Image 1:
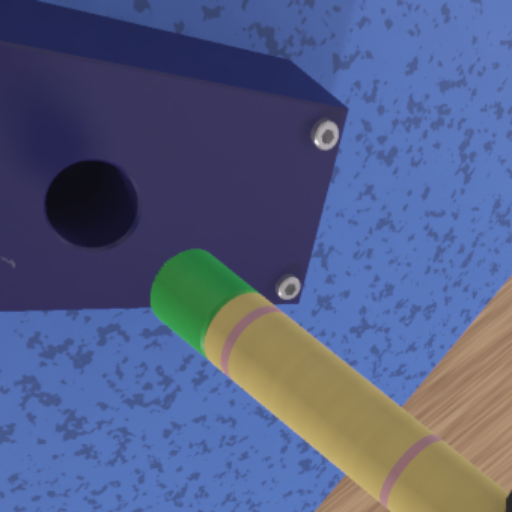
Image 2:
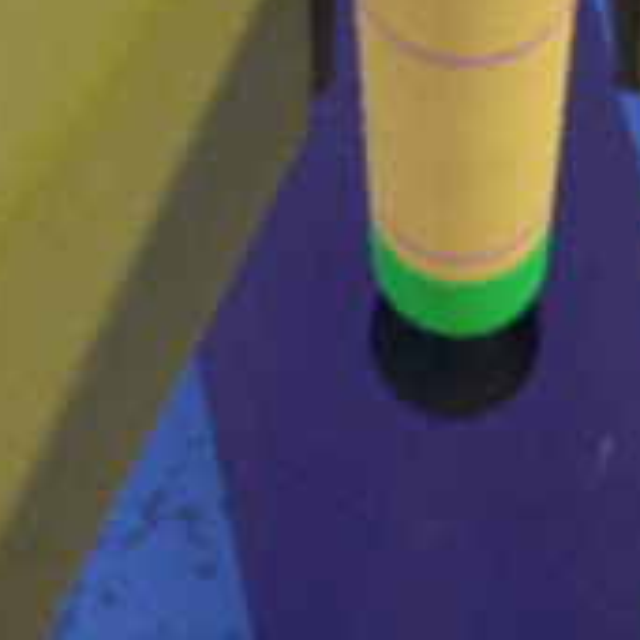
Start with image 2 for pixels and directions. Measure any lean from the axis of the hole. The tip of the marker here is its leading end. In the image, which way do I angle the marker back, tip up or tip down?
Tip up
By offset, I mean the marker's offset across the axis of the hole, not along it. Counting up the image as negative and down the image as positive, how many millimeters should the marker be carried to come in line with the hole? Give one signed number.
+4.0 mm
